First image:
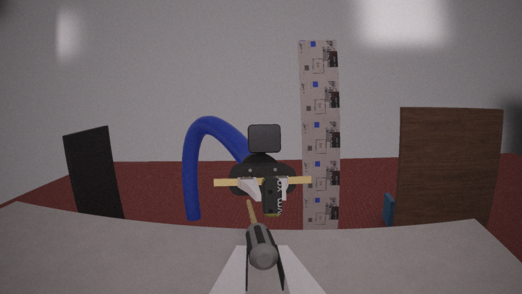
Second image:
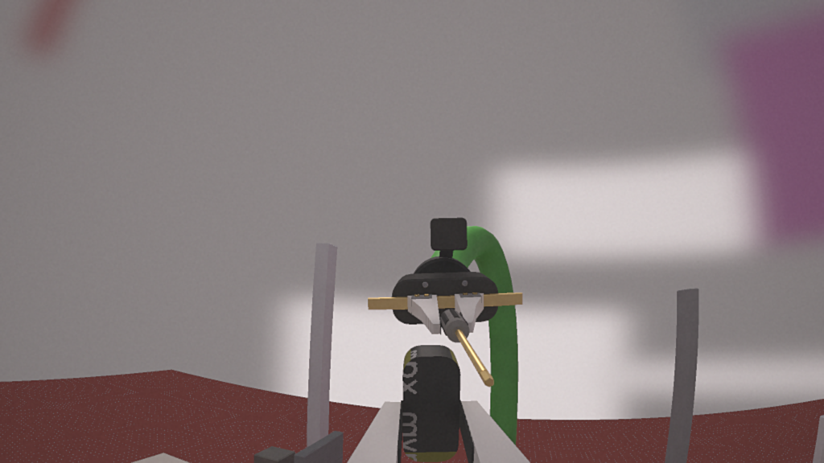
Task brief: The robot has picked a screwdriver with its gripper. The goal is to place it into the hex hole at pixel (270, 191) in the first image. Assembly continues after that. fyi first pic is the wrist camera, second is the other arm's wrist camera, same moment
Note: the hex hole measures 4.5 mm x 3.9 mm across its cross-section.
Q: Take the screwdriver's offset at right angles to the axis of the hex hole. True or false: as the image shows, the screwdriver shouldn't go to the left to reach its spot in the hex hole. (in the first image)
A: True

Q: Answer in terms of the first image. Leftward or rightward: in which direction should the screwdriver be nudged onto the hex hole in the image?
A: Rightward

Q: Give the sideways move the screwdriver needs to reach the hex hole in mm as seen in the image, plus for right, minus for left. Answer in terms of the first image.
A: +20.5 mm

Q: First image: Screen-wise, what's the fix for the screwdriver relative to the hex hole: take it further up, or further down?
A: Take it further up on the screen.

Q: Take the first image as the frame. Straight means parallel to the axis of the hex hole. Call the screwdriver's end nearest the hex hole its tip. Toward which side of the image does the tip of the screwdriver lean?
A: Left
